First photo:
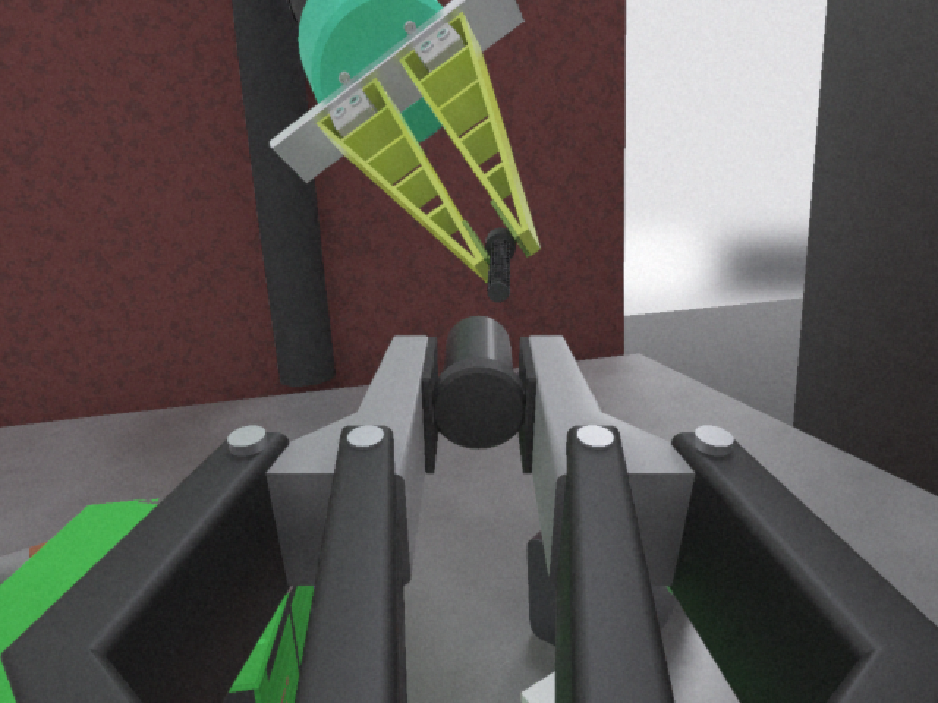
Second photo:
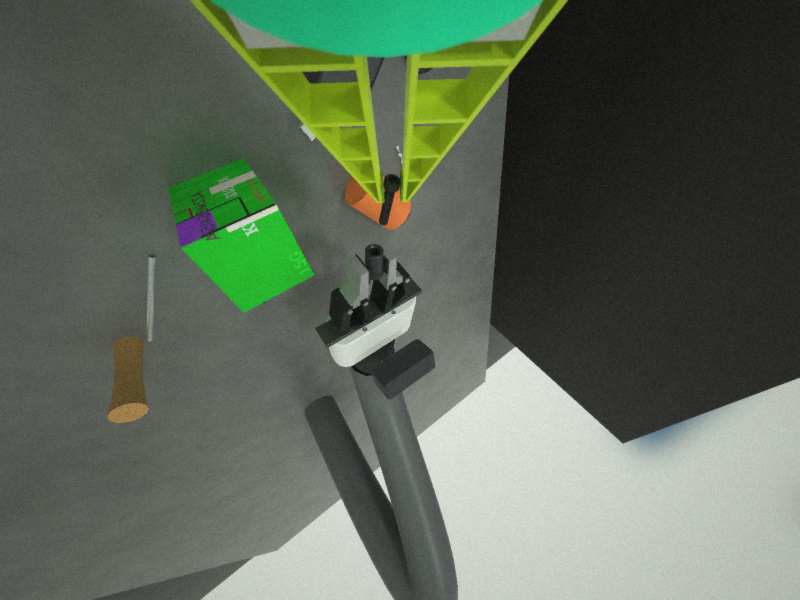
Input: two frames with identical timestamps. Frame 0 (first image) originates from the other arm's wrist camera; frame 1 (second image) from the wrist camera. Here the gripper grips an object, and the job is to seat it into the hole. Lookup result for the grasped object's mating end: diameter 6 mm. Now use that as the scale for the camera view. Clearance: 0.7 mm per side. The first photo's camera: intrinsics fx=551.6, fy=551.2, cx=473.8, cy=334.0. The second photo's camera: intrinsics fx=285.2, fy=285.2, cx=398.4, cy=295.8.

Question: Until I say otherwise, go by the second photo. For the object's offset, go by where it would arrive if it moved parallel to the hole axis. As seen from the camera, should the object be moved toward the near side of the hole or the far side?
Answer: near
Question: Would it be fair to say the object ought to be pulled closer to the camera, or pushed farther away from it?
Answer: pulled
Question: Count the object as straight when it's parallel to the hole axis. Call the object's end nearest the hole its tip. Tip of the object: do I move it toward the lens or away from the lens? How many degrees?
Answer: Toward the lens, 4°
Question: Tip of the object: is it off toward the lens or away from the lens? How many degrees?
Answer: Away from the lens, 4°
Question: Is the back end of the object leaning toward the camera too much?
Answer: Yes
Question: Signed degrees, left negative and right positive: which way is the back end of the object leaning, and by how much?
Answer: +7°
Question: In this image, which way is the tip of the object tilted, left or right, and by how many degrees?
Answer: Left, 7 degrees
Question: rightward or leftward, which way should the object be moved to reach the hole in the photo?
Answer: leftward
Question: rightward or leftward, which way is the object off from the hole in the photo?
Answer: rightward
